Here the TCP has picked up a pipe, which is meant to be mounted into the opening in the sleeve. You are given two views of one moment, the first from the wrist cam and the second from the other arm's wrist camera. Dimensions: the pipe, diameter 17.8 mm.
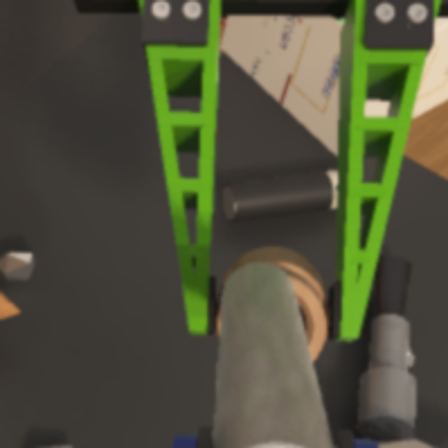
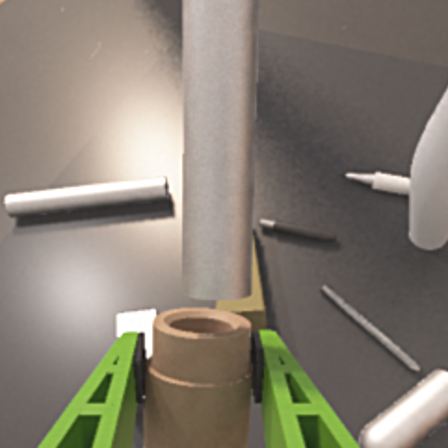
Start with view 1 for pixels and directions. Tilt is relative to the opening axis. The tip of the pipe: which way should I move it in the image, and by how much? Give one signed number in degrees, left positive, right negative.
-2°
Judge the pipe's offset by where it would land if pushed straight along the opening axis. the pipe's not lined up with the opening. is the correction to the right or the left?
to the right
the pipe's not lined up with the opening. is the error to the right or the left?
to the left
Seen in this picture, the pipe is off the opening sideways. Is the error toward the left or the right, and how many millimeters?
Toward the left, 3.2 mm
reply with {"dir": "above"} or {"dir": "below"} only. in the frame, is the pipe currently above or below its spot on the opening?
{"dir": "above"}
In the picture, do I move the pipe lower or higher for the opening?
Move it lower in the picture.
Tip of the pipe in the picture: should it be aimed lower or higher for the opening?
lower
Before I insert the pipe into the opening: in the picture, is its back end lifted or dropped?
Dropped
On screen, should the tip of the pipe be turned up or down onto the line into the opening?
down
